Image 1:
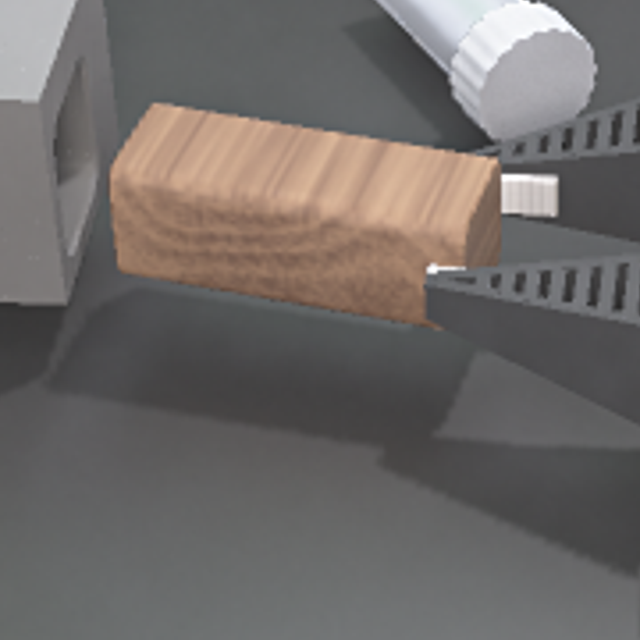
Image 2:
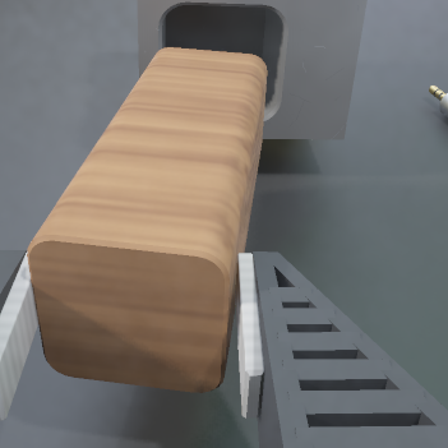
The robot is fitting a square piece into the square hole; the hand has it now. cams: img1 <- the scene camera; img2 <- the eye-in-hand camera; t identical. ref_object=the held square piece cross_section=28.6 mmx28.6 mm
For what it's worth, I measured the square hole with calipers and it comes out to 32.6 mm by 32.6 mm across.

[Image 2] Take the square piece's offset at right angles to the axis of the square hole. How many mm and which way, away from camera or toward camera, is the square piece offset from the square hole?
4.2 mm away from the camera.

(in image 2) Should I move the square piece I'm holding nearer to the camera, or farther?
I should move it nearer.

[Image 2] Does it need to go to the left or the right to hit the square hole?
right

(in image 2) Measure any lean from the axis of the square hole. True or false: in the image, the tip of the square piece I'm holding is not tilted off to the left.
True

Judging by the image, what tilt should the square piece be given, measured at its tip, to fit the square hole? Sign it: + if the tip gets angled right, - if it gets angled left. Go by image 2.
-11°

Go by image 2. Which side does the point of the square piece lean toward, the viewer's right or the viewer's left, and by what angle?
The viewer's right, 11°
